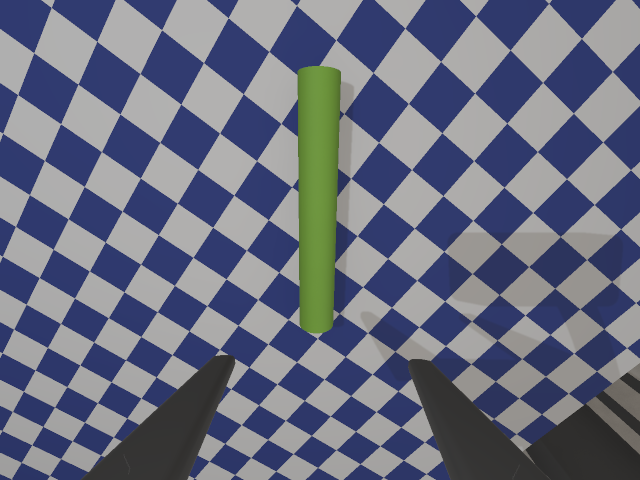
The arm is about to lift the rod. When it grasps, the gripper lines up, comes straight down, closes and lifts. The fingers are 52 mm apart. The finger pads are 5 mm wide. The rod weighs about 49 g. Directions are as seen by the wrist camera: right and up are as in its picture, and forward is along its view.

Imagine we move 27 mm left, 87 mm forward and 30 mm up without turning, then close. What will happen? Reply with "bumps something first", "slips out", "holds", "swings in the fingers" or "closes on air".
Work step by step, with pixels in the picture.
Open fingertips: [234, 249] and [319, 251]
Their height above the table: 8 mm
Way in: a finger hits the rod at [319, 257].
Answer: bumps something first

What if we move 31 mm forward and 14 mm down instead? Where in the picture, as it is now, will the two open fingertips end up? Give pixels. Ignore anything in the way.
[257, 363] and [384, 365]

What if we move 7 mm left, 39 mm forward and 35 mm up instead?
[246, 242] and [364, 244]

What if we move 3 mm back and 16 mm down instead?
[231, 419] and [412, 423]

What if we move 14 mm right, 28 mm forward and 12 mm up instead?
[291, 300] and [421, 303]
